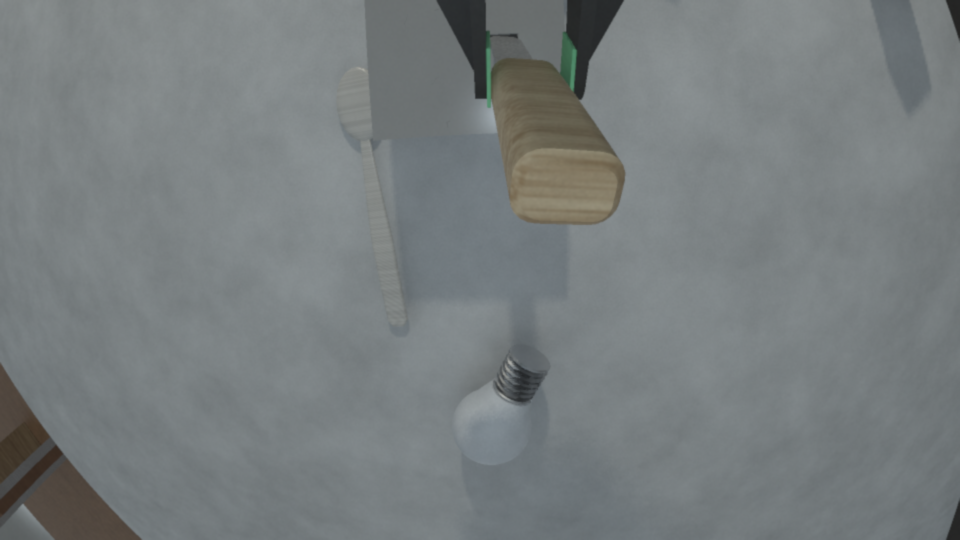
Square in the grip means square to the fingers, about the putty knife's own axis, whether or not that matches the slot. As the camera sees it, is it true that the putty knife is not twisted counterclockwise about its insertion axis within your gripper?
Yes
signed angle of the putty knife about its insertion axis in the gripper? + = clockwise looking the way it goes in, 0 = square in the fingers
+4°
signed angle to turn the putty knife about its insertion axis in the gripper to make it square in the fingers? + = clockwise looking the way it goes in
-4°
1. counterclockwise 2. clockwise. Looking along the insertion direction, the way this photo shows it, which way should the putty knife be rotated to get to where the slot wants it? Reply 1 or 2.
1
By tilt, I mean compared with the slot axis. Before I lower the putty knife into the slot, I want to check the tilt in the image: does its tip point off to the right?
No
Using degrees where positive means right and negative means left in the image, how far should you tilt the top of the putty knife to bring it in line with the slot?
-7°
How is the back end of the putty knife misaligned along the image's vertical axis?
Tilted down
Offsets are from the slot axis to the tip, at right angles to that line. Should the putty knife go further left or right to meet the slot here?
left
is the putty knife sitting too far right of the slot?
yes
